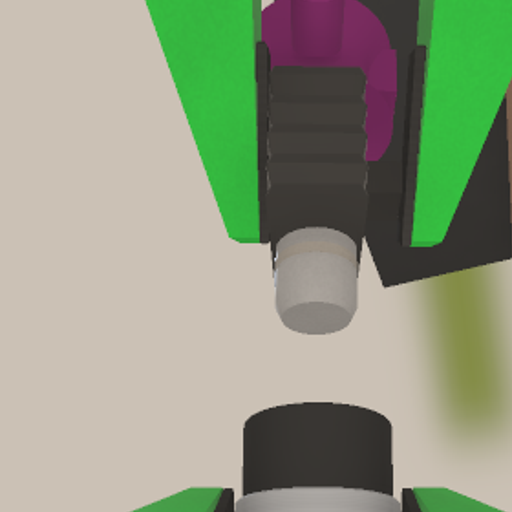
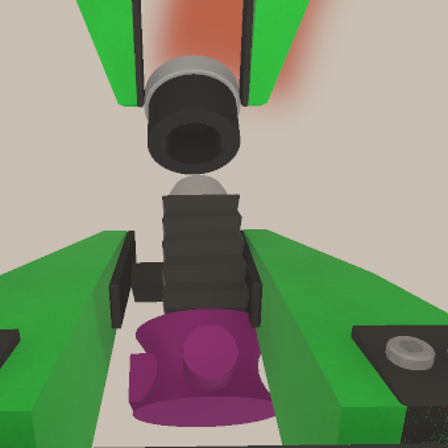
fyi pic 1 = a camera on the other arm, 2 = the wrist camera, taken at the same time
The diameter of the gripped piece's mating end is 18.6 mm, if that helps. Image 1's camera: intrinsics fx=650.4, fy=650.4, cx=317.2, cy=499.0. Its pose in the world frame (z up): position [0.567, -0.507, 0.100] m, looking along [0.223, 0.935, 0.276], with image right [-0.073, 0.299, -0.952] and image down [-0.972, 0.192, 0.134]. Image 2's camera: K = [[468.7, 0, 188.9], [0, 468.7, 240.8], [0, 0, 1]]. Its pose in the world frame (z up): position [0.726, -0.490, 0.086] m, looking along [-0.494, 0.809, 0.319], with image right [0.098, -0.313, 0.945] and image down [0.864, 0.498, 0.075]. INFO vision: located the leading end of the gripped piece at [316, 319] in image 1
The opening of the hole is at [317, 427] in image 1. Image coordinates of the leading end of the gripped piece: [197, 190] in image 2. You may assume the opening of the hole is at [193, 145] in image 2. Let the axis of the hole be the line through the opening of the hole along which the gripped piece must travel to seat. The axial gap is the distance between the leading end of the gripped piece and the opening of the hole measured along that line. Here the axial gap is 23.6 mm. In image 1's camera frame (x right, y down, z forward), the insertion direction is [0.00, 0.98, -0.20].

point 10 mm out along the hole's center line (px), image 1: [317, 385]
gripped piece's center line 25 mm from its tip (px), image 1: [316, 219]
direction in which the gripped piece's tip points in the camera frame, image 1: [0.00, 0.98, -0.20]
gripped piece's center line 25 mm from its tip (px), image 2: [200, 259]
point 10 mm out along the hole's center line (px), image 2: [194, 167]
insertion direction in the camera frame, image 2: [-0.03, -0.86, 0.52]
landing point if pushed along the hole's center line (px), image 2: [195, 135]
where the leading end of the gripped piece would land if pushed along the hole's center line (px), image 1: [316, 420]
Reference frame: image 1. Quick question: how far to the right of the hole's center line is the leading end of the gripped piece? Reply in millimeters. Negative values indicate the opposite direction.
-0.3
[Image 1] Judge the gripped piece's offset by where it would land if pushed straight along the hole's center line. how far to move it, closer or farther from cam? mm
farther, 5.0 mm
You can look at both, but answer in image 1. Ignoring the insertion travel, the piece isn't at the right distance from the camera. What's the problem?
It's too close to the camera.
